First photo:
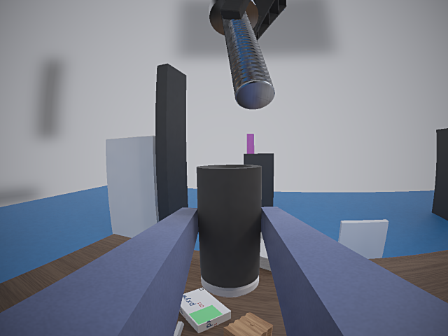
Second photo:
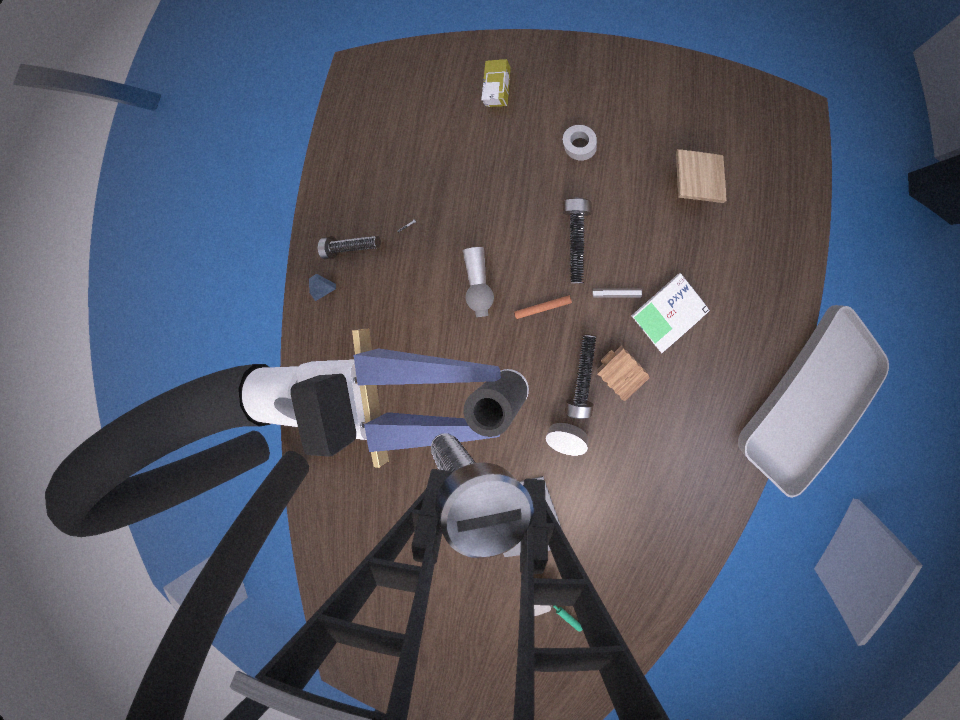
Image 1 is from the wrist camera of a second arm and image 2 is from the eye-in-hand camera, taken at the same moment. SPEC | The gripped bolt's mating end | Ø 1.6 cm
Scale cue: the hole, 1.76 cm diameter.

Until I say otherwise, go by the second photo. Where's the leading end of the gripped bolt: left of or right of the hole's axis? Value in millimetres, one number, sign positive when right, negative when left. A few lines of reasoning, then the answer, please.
Tip at [445, 447], hole at [487, 413]
Gap along the axis ≈ 27.2 mm
Pushed straight in, it lands at [461, 429]
Its miss has a component of 25.9 px left
Scale that way ≈ 1.64 px/mm
Offset = 25.9 / 1.64 = 15.8 mm
So: -15.8
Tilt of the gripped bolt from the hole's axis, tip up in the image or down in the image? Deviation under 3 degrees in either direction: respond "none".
down
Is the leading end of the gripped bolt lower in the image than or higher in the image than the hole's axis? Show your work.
Tip at [445, 447], hole at [487, 413]
Gap along the axis ≈ 27.2 mm
Pushed straight in, it lands at [461, 429]
Its miss has a component of 19.1 px down in the image
Scale that way ≈ 1.61 px/mm
Offset = 19.1 / 1.61 = 11.9 mm
So: lower
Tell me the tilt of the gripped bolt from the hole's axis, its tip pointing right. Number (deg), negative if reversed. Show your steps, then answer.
Tip at [445, 447]
50 mm back along its center line: [464, 479]
If it were straight, that would be at [401, 491]
The difference has a component of 58.1 px right
At about 2.28 px/mm, that's 58.1 / 2.28 = 25.5 mm
Its tail end leans asin(25.5 / 50) = 31° that way, so its tip points left
So: -31
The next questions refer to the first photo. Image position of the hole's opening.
[229, 166]
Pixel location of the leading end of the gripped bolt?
[255, 96]
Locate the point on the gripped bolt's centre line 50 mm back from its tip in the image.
[239, 34]
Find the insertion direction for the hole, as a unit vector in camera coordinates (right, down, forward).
[0.01, 1.00, 0.05]
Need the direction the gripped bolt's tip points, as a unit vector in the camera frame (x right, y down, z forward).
[0.08, 0.88, -0.48]
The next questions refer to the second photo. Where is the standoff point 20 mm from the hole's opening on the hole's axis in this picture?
[477, 424]
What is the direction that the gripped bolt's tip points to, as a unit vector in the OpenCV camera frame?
[-0.26, -0.04, 0.96]
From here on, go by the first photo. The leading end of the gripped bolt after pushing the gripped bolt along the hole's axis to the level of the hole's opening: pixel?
[256, 168]
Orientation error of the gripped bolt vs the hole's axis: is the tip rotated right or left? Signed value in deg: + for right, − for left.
+6
